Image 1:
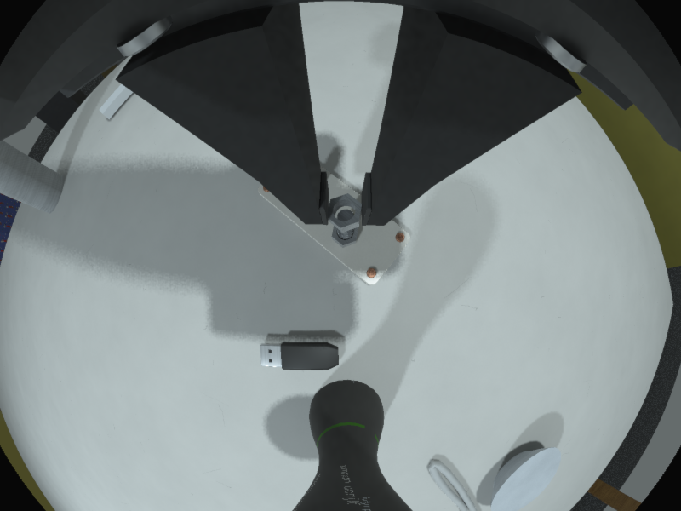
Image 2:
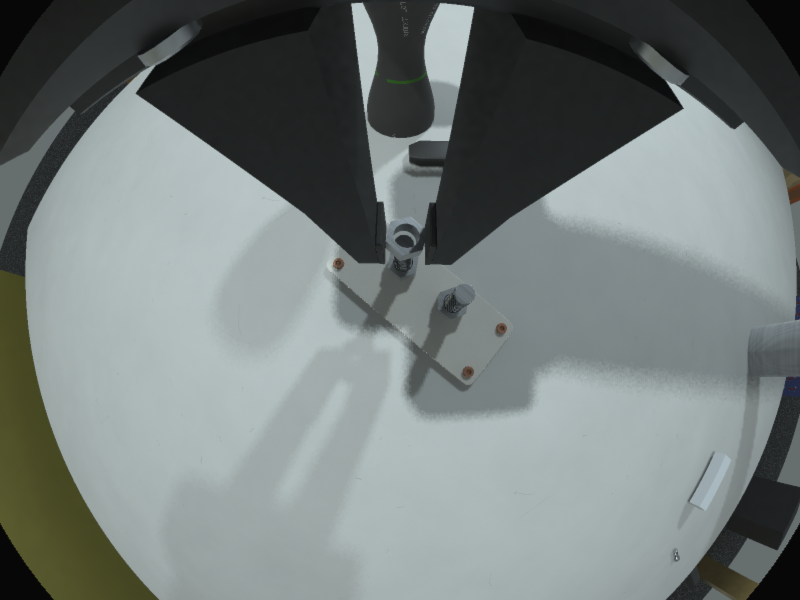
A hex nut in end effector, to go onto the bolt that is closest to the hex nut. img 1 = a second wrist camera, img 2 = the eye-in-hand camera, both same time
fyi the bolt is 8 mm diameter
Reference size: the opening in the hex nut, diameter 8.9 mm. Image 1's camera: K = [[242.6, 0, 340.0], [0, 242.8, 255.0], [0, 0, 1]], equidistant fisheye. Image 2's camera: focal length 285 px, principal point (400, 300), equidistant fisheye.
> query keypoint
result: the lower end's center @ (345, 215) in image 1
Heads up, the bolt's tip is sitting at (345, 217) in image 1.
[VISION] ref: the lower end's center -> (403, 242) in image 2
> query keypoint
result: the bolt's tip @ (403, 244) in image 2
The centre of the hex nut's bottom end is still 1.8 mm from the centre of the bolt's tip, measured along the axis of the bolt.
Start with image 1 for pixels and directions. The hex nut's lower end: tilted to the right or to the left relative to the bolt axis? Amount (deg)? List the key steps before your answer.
Lower end at (345, 215)
10 mm back along its center line: (343, 207)
If it were straight, that would be at (346, 207)
The difference has a component of 3.0 px to the left
At about 2.65 px/mm, that's 3.0 / 2.65 = 1.1 mm
Its upper end leans asin(1.1 / 10) = 6° that way, so its lower end points to the right
So: 6 degrees right
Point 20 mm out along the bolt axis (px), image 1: (346, 198)
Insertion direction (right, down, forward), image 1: [0.01, 0.17, 0.99]
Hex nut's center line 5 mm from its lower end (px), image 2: (405, 237)
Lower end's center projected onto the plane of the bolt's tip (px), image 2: (403, 244)
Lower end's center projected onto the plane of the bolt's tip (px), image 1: (345, 217)
